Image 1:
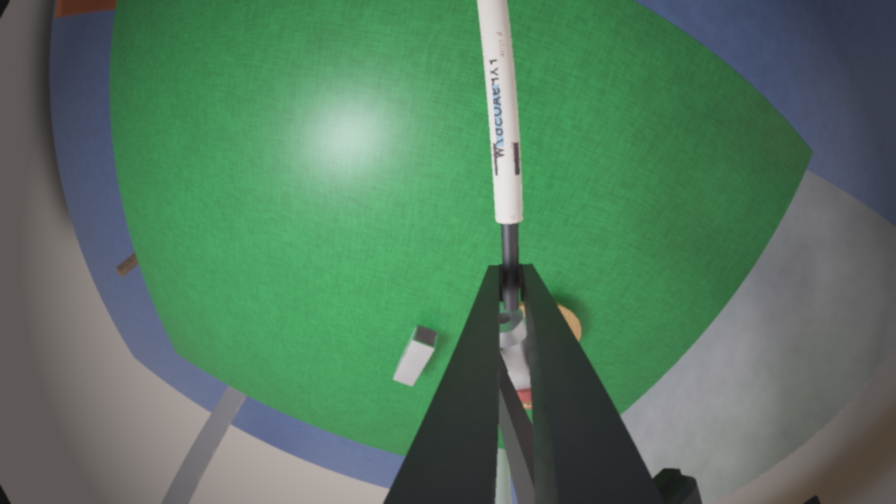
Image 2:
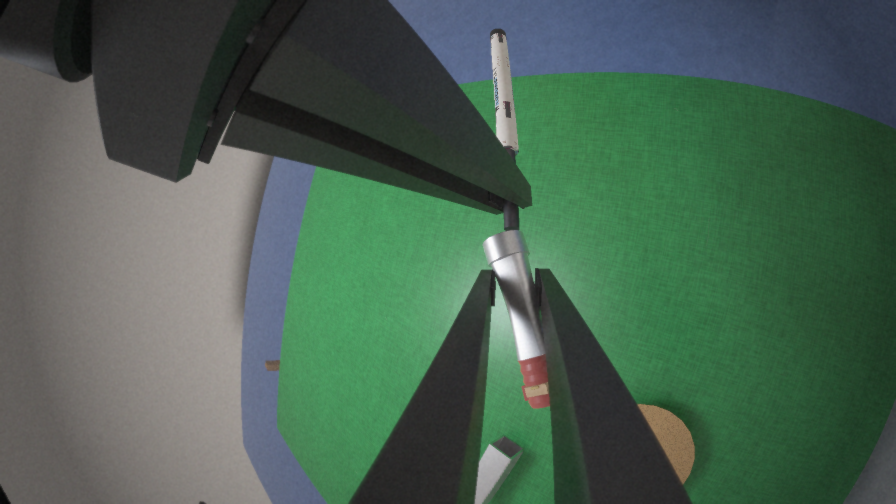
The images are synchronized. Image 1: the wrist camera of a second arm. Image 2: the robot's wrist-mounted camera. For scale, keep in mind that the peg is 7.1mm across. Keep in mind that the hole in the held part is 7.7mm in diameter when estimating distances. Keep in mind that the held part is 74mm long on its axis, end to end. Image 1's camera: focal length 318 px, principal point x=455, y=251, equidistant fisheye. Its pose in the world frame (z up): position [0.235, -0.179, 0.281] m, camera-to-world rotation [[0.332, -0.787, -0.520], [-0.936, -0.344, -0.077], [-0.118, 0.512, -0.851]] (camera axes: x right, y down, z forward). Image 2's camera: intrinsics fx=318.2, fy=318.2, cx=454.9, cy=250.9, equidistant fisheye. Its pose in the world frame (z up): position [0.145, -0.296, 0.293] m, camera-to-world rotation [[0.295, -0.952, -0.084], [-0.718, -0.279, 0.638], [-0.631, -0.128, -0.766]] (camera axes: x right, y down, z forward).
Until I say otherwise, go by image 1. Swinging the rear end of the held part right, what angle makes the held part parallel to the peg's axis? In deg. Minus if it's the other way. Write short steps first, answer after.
Leading end at x=503, y=318
50 mm back along its center line: x=524, y=378
If it were straight, that would be at x=503, y=389
The difference has a component of 20.3 px right
At about 1.79 px/mm, that's 20.3 / 1.79 = 11.3 mm
Its rear end leans asin(11.3 / 50) = 13° that way, so its leading end points left
Answer: -13

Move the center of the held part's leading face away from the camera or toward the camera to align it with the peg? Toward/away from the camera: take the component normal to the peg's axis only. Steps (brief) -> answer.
Image 1: leading end at x=503, y=318, peg at x=511, y=307
Image 2: leading end at x=502, y=238, peg at x=511, y=229
Let g be the gap along the axis, d the offset away from image 1's camera, and s the offset to the right in image 1
s ≈ -3.7 mm
In image 1 it looks 5.0 mm out along the axis: 0.83 g - 0.56 d - 0.01 s = 5.0
In image 2 it looks 4.2 mm out along the axis: 0.93 g + 0.31 d - 0.17 s = 4.2
Solving: g = 4.5 mm, d = -2.1 mm
Answer: away

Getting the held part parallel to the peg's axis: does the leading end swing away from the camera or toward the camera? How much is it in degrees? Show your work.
Leading end at x=503, y=318
50 mm back along its center line: x=524, y=378
If it were straight, that would be at x=503, y=389
The difference has a component of 9.5 px away from the camera
At about 1.3 px/mm, that's 9.5 / 1.3 = 7.3 mm
Its rear end leans asin(7.3 / 50) = 8° that way, so its leading end points toward the camera
Answer: away, 8°

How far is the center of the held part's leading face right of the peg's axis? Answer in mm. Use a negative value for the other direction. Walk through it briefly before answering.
Leading end at x=503, y=318, peg at x=511, y=307
Gap along the axis ≈ 4.5 mm
Pushed straight on, it lands at x=503, y=309
Its miss has a component of 8.1 px left
Scale that way ≈ 2.21 px/mm
Offset = 8.1 / 2.21 = 3.7 mm
Answer: -3.7
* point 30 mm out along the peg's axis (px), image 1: x=511, y=355
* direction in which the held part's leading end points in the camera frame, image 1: [-0.33, -0.81, -0.48]
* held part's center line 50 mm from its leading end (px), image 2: x=535, y=349
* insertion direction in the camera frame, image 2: [0.03, -0.96, 0.29]
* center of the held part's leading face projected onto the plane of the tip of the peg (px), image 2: x=502, y=229

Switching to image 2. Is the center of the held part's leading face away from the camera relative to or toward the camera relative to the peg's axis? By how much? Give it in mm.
0.0 mm

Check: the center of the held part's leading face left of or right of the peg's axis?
left

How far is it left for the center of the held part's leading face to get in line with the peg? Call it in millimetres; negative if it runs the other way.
-4.2
